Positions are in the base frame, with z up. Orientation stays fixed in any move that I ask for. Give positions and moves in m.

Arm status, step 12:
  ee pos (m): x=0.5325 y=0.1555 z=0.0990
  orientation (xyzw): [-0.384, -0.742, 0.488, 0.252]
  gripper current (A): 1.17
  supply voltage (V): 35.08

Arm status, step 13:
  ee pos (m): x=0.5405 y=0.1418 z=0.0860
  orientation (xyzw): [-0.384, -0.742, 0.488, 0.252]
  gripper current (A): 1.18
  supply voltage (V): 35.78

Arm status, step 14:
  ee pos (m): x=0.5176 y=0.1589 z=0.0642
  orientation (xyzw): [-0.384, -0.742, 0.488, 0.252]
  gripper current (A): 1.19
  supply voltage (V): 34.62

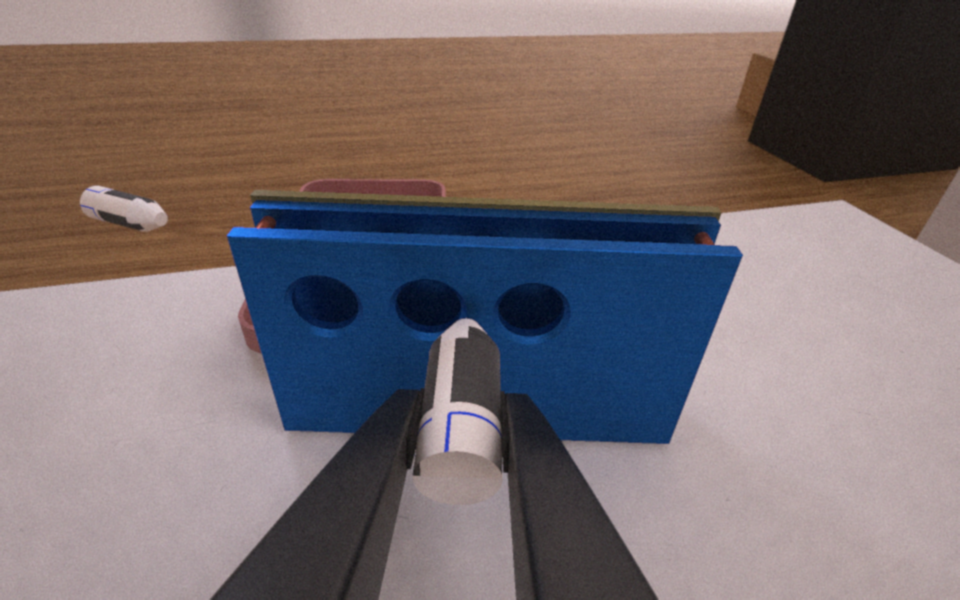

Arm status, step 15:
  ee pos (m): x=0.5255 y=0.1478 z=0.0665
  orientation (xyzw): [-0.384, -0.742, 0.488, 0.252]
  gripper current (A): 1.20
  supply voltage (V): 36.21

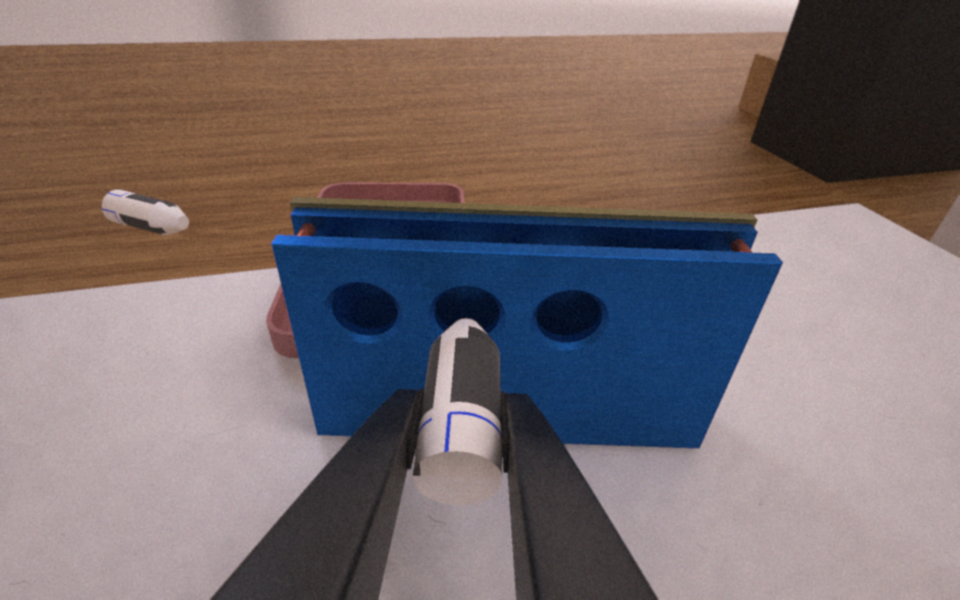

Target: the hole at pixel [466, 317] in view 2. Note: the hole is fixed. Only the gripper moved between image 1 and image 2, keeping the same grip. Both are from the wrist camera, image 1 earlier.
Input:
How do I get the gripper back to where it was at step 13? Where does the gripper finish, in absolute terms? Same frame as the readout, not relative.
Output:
x=0.5405 y=0.1418 z=0.0860
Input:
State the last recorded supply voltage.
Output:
36.21 V
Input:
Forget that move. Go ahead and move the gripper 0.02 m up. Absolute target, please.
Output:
x=0.5255 y=0.1478 z=0.0865
